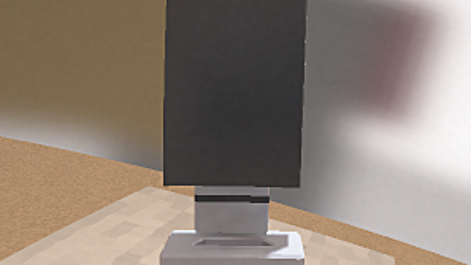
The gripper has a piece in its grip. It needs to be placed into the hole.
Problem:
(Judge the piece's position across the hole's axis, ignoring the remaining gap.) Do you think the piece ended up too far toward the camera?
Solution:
No
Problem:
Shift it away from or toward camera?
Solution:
Toward
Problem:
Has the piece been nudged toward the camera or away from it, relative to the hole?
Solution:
Away from it
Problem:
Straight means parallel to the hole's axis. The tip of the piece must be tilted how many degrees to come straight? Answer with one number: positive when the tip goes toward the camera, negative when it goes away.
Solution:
-8°
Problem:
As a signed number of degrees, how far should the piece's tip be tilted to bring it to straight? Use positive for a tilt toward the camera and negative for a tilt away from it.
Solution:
-8°
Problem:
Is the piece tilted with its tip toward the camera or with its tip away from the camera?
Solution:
It's tilted 8° with its tip toward the camera.
